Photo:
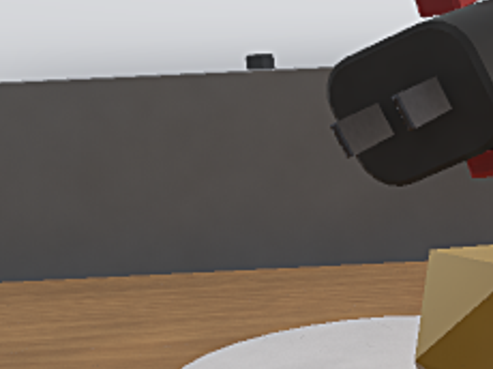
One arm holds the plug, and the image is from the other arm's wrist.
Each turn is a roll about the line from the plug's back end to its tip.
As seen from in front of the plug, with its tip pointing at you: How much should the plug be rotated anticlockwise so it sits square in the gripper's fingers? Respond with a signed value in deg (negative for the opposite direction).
-12

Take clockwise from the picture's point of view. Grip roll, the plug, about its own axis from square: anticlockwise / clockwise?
anticlockwise
